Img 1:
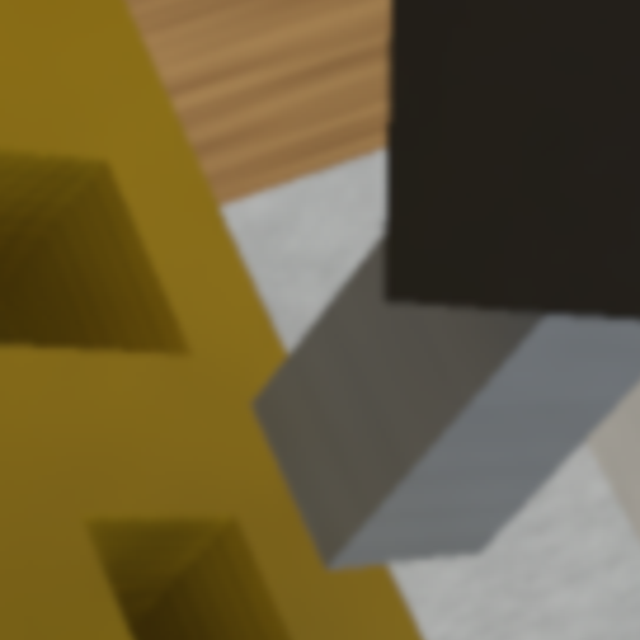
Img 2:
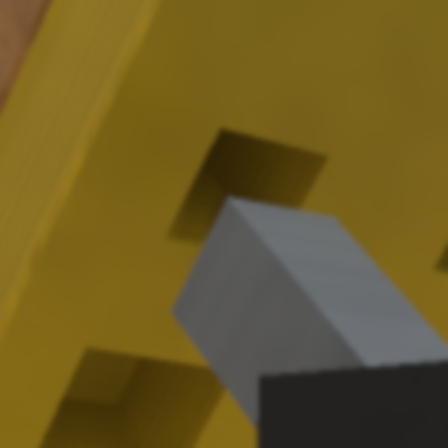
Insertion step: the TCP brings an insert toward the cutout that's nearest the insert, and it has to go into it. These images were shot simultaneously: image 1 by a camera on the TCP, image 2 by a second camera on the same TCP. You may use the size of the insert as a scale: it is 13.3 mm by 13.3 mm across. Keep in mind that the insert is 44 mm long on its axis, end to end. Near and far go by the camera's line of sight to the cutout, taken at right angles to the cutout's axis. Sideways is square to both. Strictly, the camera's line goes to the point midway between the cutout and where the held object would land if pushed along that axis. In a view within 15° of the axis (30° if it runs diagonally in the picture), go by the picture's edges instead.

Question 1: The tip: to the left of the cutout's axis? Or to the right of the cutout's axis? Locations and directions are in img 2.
left

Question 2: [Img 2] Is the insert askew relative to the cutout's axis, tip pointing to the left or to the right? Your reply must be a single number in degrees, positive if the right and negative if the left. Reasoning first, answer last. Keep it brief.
Tip at (252, 263)
10 mm back along its center line: (300, 323)
If it were straight, that would be at (292, 322)
The difference has a component of 6.5 px to the right
At about 10.62 px/mm, that's 6.5 / 10.62 = 0.6 mm
Its tail end leans asin(0.6 / 10) = 3° that way, so its tip points to the left
=> -3

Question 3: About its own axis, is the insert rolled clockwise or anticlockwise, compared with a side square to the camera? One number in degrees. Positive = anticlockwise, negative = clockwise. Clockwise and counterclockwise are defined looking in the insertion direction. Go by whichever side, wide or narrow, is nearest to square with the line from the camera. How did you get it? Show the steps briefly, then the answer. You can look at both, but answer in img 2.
Across its tip, its midline runs from (223, 318) to (282, 207)
Square to the camera, that would run from (199, 306) to (305, 221)
So it's rolled about 32° anticlockwise
=> +32

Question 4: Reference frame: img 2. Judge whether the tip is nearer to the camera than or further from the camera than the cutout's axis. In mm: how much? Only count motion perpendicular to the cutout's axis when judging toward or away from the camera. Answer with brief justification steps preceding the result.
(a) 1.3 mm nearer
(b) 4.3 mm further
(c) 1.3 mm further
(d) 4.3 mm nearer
Img 2: tip at (252, 263), cutout at (247, 197)
Img 1: tip at (365, 480), cutout at (196, 598)
Let g be the gap along the axis, d the offset away from img 2's camera, and s the offset to the right in img 2
s ≈ -3.4 mm
In img 2 it looks 5.7 mm out along the axis: 0.64 g + 0.77 d + 0.01 s = 5.7
In img 1 it looks 13.8 mm out along the axis: 0.75 g - 0.25 d - 0.61 s = 13.8
Solving: g = 14.2 mm, d = -4.3 mm
=> d

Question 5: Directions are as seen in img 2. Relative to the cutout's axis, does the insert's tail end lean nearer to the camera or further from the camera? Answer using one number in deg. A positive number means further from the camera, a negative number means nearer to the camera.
+4

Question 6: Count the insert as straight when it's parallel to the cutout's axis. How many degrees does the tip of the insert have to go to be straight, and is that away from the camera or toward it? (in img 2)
4°, away from the camera

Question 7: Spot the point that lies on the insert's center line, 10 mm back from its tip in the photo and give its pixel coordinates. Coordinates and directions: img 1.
(439, 393)

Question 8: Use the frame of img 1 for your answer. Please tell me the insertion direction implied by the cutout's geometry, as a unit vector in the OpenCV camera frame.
[-0.62, 0.65, 0.45]

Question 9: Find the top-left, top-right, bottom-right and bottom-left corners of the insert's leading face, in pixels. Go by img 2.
(228, 197), (333, 217), (275, 324), (170, 311)

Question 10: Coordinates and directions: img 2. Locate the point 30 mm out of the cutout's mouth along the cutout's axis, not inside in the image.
(365, 365)

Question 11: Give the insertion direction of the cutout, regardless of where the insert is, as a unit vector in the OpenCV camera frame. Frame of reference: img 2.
[-0.45, -0.65, 0.62]

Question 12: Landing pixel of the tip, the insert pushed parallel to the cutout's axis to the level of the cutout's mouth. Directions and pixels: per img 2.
(202, 188)

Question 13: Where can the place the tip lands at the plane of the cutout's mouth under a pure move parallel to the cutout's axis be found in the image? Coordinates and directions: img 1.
(255, 594)
